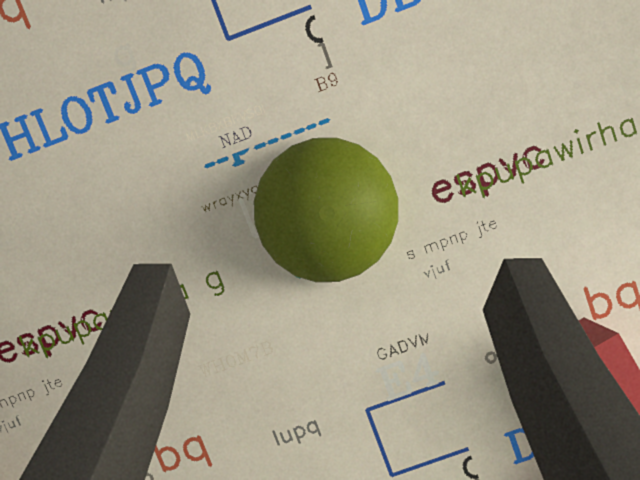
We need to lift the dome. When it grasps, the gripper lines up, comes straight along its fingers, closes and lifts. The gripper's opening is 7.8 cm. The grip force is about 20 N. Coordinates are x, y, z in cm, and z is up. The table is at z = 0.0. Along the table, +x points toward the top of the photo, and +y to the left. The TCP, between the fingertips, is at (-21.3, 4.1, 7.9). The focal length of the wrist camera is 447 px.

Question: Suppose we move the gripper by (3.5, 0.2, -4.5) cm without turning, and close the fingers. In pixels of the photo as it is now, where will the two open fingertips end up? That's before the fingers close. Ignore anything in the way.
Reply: (212, 162) and (439, 159)

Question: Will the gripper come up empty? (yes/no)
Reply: yes

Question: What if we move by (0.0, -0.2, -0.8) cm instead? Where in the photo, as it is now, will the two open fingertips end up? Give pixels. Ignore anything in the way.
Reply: (196, 284) and (486, 280)

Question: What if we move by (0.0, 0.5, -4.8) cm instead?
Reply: (207, 263) and (426, 259)

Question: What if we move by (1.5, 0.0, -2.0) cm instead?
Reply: (201, 224) and (467, 220)

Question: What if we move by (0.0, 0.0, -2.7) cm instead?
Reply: (208, 272) and (459, 269)
